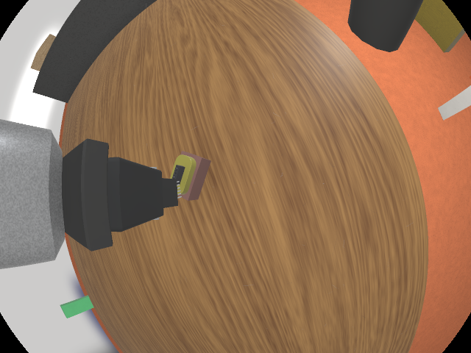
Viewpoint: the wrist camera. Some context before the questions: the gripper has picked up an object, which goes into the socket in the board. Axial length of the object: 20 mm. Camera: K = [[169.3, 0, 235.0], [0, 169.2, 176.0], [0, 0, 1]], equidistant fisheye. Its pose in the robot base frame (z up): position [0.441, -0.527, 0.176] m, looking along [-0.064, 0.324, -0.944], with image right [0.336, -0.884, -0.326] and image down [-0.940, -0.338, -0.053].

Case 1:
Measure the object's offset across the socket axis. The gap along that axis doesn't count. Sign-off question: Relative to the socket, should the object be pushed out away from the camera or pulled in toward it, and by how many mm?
Out away from the camera, 7.0 mm
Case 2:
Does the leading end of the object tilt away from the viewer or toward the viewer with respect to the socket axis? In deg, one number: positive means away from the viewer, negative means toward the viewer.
-2
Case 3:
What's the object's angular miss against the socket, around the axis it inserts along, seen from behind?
25 degrees counterclockwise
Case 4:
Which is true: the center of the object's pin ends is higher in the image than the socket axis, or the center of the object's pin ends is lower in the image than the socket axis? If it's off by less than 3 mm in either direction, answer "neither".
lower
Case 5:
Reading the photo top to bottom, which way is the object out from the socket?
Toward the bottom
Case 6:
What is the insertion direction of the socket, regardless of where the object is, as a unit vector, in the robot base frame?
[0.00, 0.00, -1.00]
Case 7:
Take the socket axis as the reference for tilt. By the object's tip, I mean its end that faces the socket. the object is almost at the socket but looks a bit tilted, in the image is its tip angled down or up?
its tip is angled up.
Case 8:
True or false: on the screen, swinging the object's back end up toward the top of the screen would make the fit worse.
False
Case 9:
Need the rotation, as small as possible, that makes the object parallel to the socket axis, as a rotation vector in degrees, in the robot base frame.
[-1, 10, 0]
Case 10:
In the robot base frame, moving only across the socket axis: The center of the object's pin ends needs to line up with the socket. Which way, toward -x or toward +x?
+x
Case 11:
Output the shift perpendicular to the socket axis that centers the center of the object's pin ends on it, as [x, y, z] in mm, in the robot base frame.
[9.0, 10.4, 0.0]
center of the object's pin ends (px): (179, 189)
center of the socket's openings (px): (175, 174)
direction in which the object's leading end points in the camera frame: [0.36, -0.12, 0.92]
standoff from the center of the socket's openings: 1.3 mm
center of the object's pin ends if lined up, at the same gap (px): (174, 174)
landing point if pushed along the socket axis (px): (180, 189)
